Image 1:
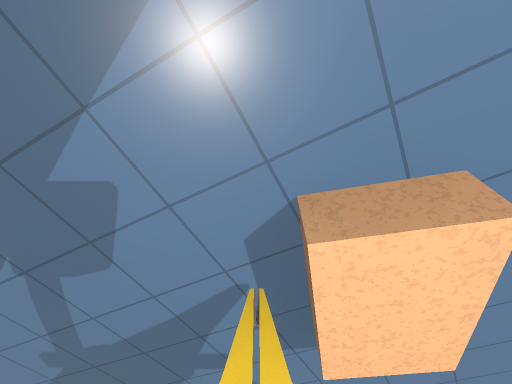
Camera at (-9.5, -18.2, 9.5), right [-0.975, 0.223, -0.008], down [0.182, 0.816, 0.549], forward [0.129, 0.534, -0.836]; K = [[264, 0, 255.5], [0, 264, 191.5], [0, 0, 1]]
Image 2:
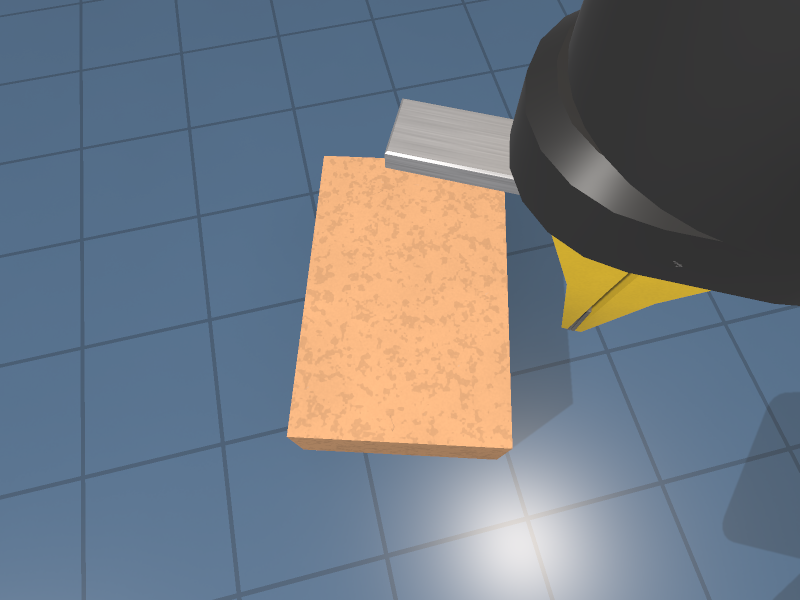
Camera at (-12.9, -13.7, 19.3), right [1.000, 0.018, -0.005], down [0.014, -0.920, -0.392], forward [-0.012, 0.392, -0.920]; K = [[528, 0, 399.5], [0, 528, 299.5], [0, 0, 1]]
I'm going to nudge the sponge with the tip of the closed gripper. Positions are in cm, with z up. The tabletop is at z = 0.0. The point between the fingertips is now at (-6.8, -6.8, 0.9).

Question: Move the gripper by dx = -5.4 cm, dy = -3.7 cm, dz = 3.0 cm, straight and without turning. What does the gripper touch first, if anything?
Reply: The sponge
